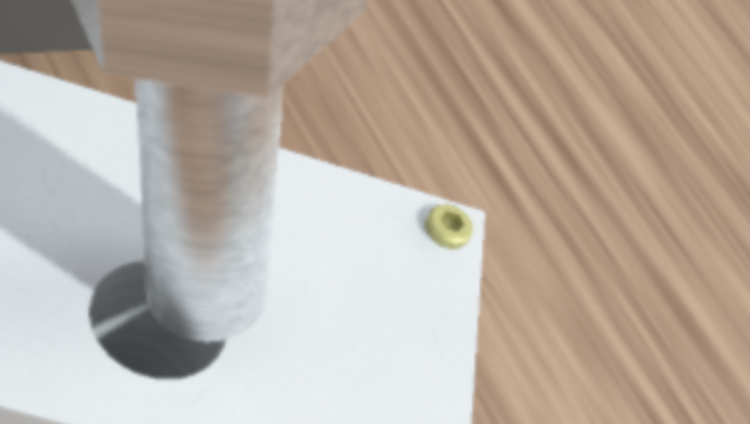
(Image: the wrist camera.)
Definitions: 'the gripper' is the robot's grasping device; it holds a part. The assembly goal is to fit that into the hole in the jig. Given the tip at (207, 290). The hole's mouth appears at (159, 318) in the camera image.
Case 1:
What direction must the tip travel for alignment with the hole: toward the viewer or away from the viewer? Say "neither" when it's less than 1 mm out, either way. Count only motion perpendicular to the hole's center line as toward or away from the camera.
toward
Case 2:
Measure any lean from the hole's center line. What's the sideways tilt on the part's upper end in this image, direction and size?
Left, 13°
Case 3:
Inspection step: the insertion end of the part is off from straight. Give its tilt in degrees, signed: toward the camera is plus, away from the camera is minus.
-4°
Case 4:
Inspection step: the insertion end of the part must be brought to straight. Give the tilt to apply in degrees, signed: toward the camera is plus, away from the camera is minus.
4°
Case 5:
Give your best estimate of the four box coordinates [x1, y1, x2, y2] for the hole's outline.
[89, 260, 227, 380]
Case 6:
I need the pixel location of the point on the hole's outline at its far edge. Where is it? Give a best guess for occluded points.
(181, 267)
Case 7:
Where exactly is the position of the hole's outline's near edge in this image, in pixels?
(135, 373)
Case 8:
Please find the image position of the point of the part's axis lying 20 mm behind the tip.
(208, 189)
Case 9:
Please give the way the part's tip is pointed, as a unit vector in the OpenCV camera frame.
[-0.05, 0.56, 0.82]
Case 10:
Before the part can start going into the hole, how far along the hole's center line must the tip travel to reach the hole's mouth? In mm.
3.6 mm
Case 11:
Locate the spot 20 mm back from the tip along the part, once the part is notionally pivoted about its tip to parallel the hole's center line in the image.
(249, 193)
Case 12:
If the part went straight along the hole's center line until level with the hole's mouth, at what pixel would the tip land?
(200, 305)
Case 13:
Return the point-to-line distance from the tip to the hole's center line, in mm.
6.0
